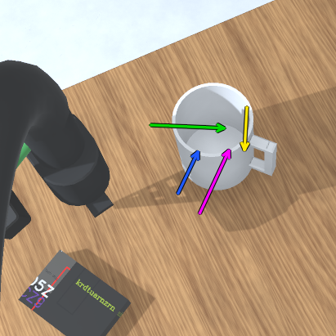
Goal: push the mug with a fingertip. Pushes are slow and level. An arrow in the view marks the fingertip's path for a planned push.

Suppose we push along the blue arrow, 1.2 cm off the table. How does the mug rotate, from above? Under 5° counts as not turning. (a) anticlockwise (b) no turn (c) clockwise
c
